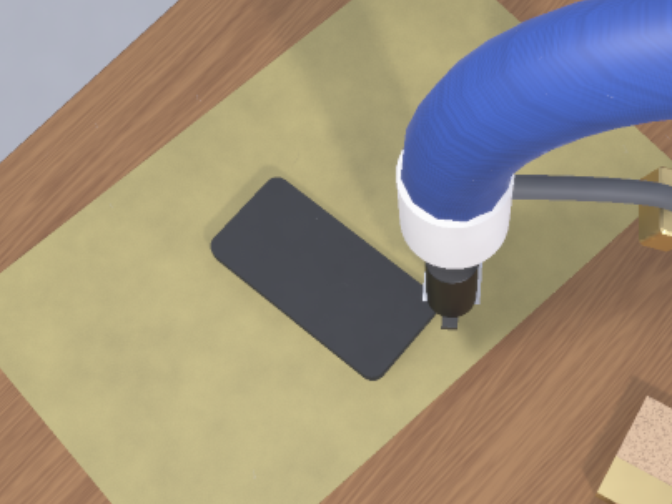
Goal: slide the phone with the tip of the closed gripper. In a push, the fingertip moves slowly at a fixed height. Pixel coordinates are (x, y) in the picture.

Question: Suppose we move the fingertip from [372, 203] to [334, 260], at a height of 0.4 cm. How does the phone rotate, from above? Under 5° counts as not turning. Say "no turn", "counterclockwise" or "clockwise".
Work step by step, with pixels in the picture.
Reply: In the picture, it goes mostly down.
The center of mass is at [323, 276].
The push's line passes through the center of mass.
Pushing down, through the center of mass, slides it with almost no turn.
Answer: no turn
